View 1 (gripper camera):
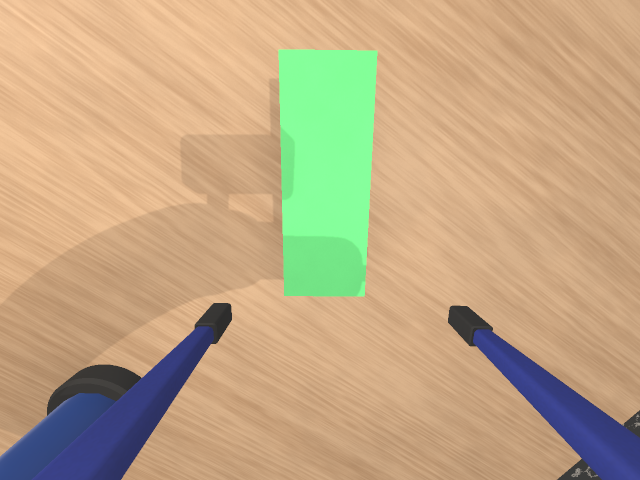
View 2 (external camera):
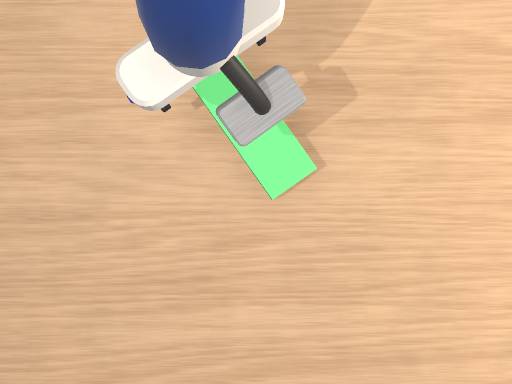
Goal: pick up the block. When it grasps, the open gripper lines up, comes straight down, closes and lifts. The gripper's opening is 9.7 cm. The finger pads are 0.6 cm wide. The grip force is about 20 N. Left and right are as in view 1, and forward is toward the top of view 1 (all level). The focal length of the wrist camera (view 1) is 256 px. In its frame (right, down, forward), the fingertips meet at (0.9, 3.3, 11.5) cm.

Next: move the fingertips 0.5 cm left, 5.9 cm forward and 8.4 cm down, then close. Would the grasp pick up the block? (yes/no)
yes

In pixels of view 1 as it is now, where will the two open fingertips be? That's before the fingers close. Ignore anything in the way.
(257, 178) and (393, 180)

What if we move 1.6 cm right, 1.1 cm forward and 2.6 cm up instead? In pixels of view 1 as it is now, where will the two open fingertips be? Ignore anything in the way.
(252, 320) and (535, 323)

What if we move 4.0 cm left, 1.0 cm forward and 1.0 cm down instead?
(153, 282) and (356, 284)
